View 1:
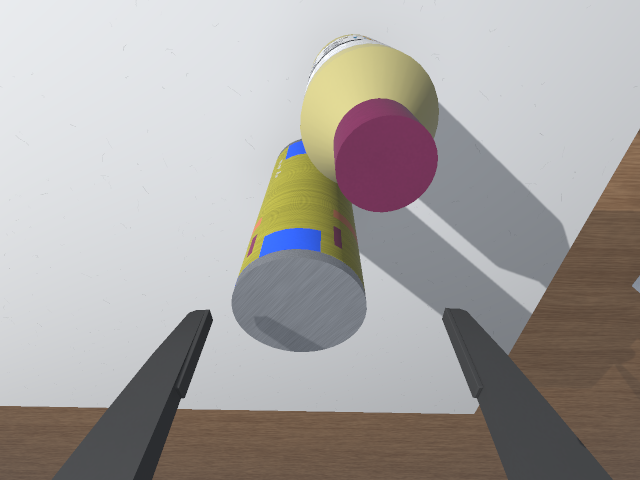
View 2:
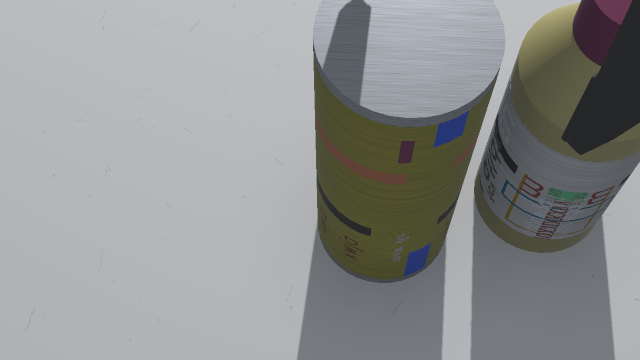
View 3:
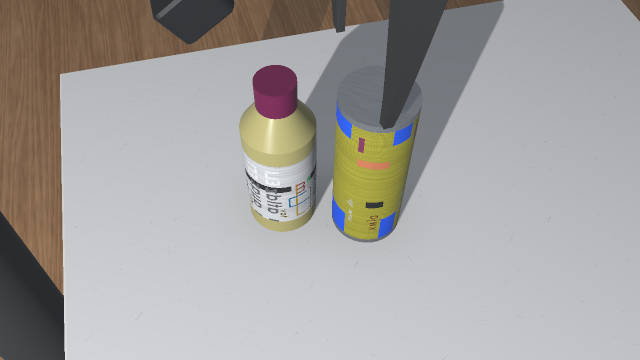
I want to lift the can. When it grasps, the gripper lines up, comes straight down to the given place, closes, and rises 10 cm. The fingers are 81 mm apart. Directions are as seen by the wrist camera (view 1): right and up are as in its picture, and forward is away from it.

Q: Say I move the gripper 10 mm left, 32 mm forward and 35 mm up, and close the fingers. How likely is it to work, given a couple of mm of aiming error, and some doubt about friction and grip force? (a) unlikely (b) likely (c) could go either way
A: a

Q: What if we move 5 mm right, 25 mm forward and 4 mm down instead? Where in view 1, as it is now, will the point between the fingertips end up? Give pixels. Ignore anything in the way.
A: [336, 309]

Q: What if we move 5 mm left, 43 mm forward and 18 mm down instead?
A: [314, 329]

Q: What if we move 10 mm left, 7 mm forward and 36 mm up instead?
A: [298, 211]

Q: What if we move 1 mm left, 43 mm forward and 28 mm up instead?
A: [323, 235]
